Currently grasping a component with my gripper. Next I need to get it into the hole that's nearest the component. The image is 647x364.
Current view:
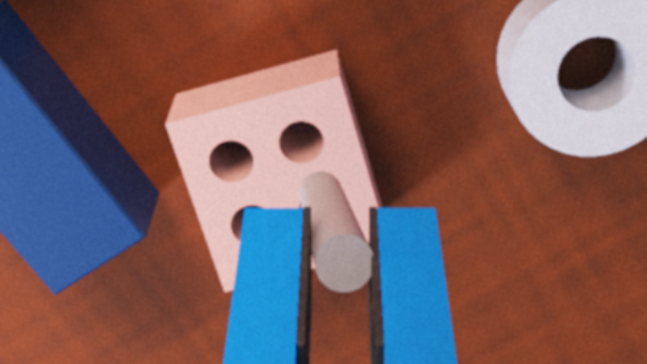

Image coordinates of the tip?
(320, 192)
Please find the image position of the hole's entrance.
(301, 142)
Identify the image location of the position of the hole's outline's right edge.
(324, 141)
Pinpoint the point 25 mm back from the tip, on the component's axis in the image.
(329, 219)
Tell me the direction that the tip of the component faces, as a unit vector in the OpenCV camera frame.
[-0.08, -0.10, 0.99]
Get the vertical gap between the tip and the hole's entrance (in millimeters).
32.3
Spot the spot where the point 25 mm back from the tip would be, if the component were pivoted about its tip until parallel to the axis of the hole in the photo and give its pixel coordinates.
(323, 252)
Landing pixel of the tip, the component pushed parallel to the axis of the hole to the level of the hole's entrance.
(318, 133)
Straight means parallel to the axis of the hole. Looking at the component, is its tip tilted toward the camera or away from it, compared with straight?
away
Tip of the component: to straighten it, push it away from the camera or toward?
Toward
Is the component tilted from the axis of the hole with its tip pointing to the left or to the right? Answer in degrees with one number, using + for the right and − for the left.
-2.7
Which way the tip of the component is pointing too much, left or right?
It points too much to the left.
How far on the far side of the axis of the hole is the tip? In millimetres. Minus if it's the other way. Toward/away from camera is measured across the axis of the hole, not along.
-2.0
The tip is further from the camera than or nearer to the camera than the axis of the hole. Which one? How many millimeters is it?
2.0 mm nearer
